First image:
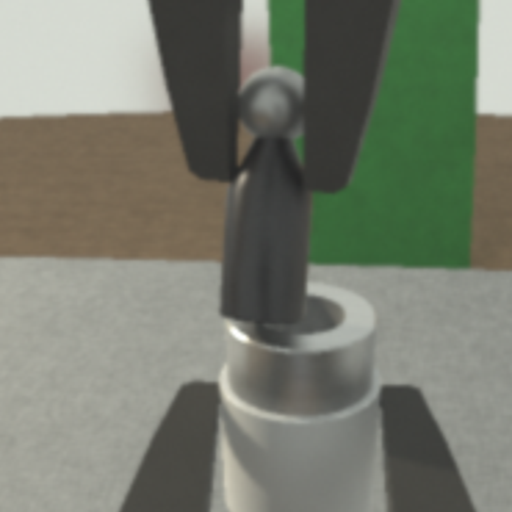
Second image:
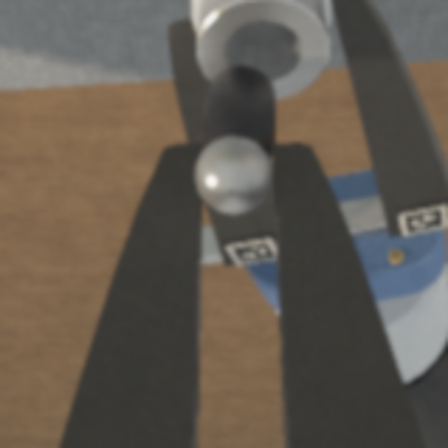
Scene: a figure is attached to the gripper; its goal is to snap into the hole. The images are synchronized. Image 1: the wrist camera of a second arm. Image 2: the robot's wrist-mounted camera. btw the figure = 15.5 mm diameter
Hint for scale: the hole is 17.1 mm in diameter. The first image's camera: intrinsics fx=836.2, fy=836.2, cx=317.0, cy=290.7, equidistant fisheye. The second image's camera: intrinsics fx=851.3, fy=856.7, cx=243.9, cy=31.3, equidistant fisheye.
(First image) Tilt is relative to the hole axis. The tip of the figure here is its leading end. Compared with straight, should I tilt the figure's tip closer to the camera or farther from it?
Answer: Farther from the camera.
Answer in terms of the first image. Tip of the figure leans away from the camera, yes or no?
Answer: No
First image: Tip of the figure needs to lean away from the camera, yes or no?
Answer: Yes
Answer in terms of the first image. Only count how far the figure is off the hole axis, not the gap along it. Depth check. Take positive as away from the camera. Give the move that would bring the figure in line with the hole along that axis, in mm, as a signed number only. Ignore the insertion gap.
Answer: +8
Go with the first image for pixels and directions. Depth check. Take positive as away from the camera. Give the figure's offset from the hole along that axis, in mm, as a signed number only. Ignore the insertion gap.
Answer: -8
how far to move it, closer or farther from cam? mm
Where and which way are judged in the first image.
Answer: farther, 8 mm
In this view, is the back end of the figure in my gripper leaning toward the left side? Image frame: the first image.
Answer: No
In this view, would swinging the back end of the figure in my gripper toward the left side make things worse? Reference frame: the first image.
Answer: No
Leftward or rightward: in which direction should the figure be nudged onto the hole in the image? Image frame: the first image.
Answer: Rightward
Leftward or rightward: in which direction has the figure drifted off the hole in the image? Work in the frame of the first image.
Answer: Leftward
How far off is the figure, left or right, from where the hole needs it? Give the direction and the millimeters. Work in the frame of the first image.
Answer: 7 mm left
